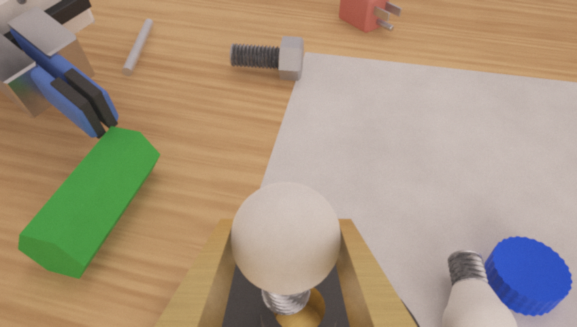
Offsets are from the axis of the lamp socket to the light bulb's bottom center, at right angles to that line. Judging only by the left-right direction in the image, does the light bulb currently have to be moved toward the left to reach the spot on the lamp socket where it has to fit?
No

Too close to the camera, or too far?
Too far.

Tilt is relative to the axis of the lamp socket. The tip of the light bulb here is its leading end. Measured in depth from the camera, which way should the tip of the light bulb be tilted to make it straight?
Toward the camera

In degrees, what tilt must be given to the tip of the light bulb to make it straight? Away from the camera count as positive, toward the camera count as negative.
-2.7°
